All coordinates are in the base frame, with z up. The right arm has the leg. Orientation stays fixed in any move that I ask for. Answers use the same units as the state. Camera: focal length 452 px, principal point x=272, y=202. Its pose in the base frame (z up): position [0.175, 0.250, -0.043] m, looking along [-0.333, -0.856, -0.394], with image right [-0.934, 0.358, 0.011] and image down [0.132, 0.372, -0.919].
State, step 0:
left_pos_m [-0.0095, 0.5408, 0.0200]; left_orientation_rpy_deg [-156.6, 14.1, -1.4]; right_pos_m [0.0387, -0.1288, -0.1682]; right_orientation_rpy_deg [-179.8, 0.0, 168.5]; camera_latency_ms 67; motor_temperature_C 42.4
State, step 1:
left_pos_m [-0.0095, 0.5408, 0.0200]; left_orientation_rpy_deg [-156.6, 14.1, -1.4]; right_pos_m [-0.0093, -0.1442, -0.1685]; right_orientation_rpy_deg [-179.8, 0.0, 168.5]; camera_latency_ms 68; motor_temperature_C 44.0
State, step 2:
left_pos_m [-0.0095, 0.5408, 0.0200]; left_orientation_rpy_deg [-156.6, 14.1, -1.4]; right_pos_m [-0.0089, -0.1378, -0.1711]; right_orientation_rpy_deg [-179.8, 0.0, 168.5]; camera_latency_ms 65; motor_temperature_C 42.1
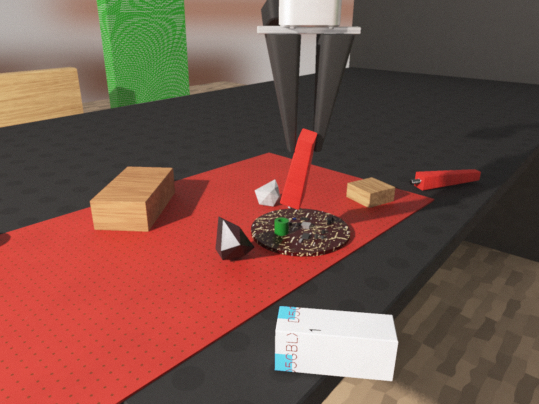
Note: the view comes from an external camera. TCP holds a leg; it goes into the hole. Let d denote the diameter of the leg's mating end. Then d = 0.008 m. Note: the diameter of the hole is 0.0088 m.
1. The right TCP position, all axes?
[-0.0089, -0.1378, -0.1711]
